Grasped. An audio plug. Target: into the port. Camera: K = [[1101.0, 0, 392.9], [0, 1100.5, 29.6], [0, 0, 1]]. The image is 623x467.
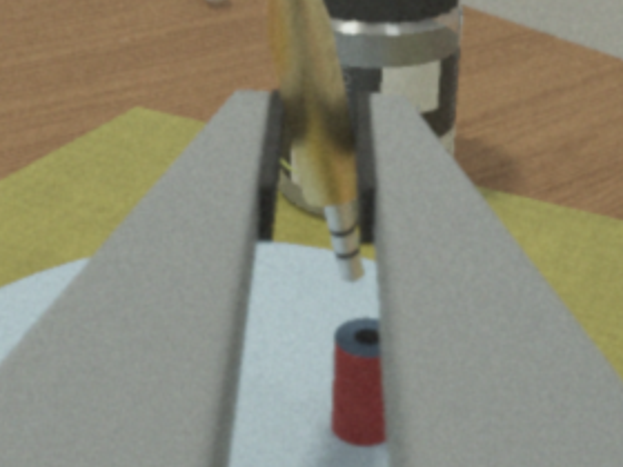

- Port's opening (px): (368, 337)
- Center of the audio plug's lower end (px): (353, 278)
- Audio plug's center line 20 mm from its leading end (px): (325, 150)
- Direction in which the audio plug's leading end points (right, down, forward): [0.17, 0.92, 0.36]
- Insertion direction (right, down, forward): [-0.05, 0.95, 0.31]
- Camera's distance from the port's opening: 16.4 cm

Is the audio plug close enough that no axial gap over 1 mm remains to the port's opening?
No
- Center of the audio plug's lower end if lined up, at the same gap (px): (371, 268)
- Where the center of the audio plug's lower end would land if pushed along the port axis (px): (350, 347)

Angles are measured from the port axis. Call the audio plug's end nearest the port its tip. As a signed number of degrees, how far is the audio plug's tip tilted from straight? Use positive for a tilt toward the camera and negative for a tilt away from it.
-3°

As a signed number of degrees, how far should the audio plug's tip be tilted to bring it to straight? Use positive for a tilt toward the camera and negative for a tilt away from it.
+3°

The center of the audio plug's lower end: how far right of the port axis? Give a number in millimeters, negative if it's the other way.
-2.5

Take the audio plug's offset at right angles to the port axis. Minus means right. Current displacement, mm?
2.5 mm

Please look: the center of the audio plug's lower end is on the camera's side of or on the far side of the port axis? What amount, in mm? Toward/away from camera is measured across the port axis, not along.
2.8 mm to the camera's side

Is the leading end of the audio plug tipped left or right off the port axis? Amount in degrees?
12° right

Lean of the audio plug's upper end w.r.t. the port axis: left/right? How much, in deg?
12° left

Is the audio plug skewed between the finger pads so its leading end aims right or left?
Right
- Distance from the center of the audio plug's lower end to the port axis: 3.8 mm
